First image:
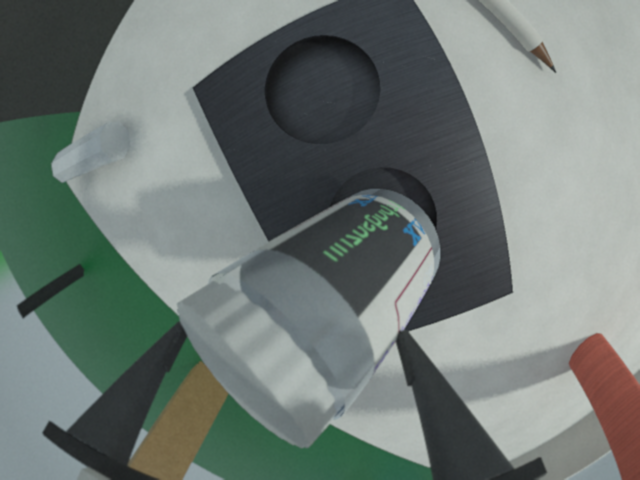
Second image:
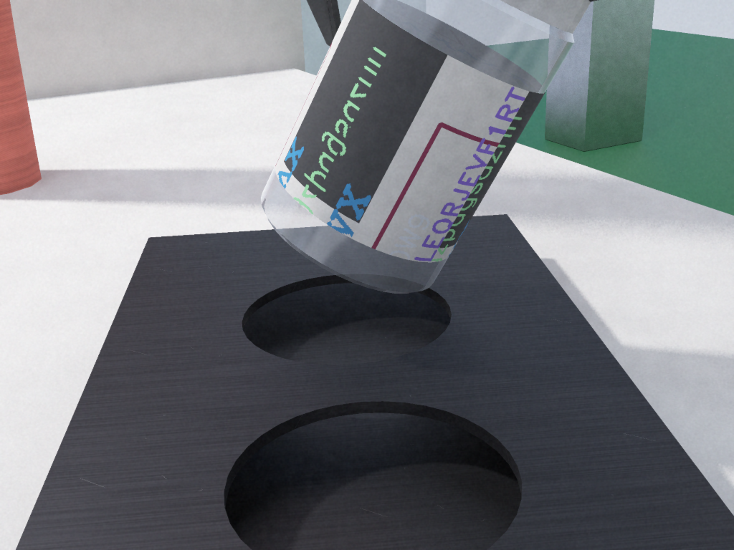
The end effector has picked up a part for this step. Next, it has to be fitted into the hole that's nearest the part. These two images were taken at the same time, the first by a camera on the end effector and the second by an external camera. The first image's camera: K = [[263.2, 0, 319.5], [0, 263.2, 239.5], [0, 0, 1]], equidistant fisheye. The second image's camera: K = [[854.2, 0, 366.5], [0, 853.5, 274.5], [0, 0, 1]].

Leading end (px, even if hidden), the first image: (384,244)
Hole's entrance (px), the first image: (383,223)
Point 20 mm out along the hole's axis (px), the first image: (384,234)
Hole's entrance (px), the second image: (346,314)
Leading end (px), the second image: (347,239)
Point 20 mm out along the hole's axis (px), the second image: (343,258)
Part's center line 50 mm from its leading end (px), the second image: (418,103)
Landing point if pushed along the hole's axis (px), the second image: (350,309)
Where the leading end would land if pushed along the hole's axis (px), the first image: (382,229)

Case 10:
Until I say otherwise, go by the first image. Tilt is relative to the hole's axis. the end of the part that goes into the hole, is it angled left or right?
right

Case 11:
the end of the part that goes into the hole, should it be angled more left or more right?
left

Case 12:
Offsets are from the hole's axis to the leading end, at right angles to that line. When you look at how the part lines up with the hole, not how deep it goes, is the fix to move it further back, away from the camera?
No

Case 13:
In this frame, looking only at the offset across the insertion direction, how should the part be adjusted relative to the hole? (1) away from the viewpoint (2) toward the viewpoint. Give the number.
2

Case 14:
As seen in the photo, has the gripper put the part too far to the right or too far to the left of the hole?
It has put it too far to the left.

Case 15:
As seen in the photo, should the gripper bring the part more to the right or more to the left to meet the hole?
It should bring it more to the right.

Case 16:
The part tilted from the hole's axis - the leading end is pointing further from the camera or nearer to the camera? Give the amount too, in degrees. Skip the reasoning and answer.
Nearer, 1.0°

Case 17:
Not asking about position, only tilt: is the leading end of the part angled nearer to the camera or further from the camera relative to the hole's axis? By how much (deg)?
Nearer, 1.0°

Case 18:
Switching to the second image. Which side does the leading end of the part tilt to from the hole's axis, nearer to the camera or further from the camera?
Further

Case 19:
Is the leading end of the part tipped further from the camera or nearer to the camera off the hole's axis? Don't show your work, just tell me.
Further
